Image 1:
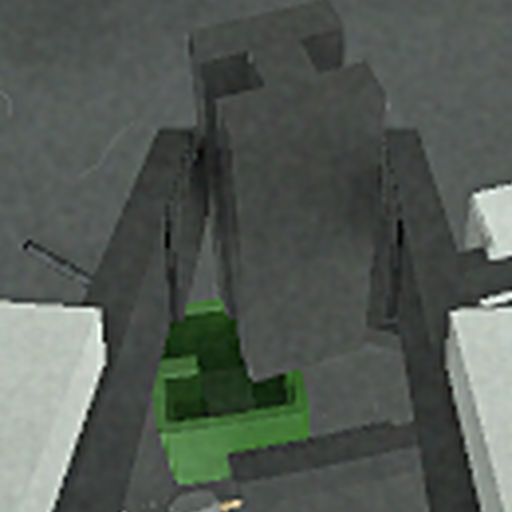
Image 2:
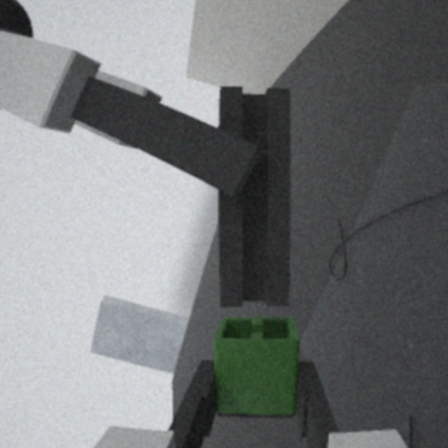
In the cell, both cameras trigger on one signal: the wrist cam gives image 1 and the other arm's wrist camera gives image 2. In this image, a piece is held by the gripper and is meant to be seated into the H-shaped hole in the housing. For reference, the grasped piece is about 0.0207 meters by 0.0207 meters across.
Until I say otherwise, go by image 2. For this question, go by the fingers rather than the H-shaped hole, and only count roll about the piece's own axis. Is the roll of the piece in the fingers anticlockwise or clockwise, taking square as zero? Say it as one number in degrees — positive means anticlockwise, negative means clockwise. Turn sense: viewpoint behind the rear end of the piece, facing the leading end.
20

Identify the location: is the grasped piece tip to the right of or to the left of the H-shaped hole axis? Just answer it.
Left

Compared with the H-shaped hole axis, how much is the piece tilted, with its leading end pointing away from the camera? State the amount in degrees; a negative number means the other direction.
1

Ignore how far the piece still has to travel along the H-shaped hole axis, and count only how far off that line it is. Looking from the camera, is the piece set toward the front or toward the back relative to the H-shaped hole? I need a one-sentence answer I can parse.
It is set toward the front.

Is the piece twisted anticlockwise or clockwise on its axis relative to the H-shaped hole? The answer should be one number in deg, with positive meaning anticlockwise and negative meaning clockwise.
8
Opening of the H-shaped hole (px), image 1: [222, 359]
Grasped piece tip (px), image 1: [289, 319]
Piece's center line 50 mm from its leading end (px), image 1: [284, 139]
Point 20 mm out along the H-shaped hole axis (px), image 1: [214, 307]
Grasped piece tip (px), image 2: [251, 298]
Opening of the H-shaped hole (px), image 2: [257, 328]
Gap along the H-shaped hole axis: 1.4 cm
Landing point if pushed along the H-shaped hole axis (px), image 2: [251, 339]
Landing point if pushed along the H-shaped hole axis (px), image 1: [290, 355]

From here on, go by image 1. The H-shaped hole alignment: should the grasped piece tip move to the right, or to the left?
Left

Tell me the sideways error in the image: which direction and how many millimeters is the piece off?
Right, 13 mm
